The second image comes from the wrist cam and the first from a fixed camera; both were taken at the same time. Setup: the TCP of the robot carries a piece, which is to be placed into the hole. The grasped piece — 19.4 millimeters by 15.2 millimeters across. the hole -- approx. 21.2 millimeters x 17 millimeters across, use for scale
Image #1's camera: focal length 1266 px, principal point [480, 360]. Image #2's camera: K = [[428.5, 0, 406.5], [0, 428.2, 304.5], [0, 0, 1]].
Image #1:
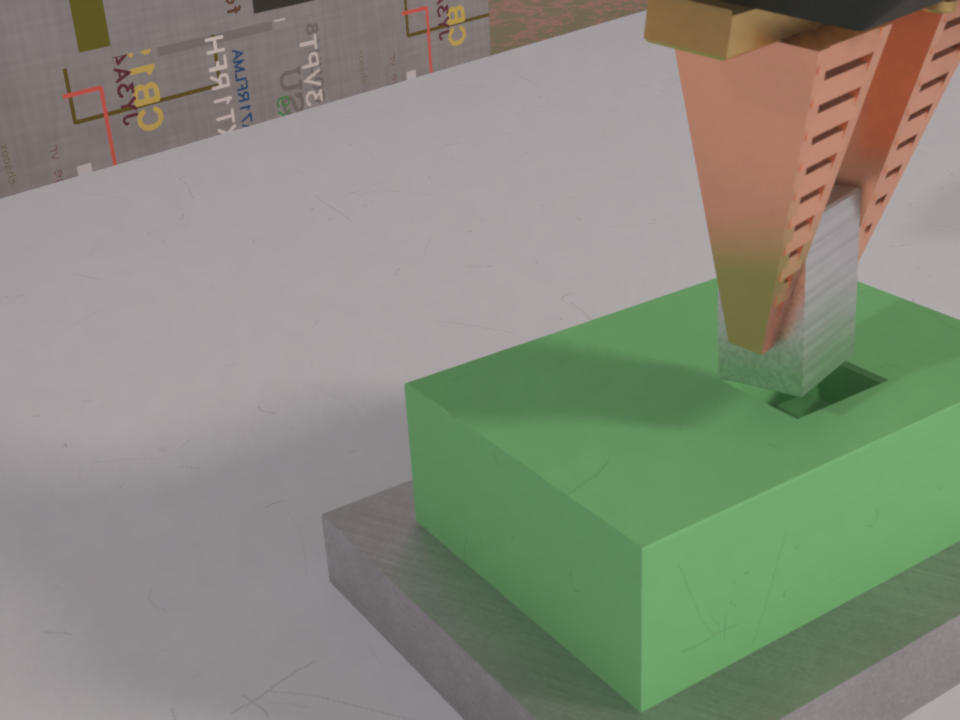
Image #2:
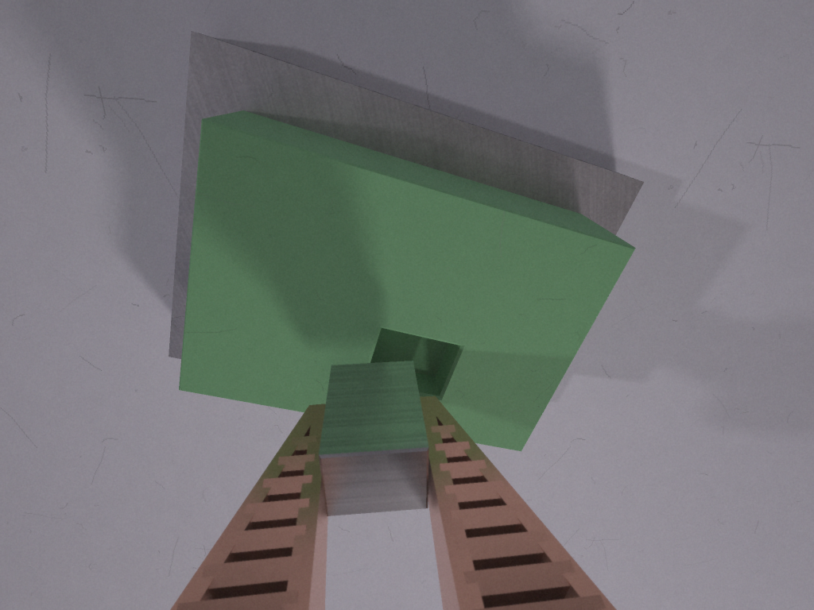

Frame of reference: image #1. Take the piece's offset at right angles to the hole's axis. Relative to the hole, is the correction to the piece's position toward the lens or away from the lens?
Away from the lens

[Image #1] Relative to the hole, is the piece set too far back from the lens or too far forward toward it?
Too far forward toward the lens, 9.6 mm.

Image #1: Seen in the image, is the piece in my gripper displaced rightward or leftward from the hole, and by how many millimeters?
Leftward, 3.1 mm

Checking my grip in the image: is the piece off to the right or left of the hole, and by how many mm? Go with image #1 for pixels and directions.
Left, 3.1 mm

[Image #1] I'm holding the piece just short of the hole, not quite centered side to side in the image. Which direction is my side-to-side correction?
Rightward.

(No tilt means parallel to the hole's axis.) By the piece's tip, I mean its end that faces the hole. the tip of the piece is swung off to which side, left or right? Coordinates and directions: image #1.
right

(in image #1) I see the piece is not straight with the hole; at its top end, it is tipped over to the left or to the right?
It is tipped to the left.

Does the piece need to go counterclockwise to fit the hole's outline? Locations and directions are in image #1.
No

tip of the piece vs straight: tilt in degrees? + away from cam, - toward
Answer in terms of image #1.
-2°

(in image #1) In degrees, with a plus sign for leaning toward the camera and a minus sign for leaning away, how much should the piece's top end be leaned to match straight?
+2°

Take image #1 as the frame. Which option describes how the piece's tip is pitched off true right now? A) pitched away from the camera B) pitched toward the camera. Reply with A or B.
B
